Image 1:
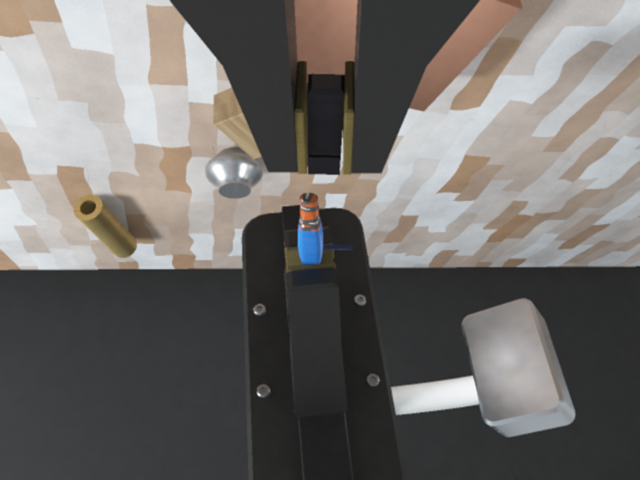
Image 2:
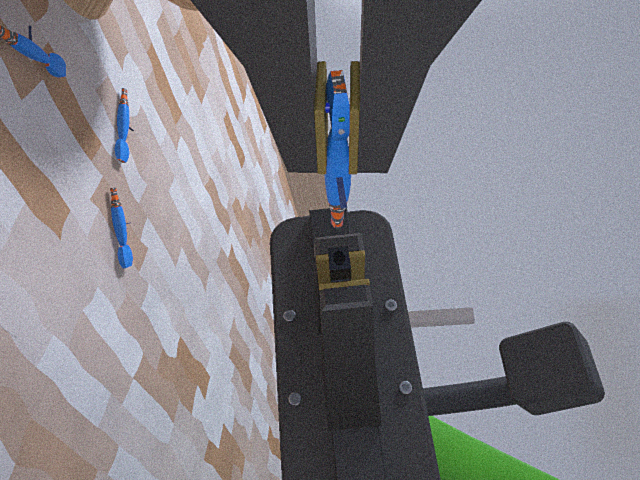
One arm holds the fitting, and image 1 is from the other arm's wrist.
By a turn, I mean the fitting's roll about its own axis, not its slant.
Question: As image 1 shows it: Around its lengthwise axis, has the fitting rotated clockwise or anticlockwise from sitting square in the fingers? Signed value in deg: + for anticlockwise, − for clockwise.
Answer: -8

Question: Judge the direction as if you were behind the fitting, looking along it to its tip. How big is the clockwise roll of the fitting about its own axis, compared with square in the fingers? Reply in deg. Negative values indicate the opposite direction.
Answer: -8
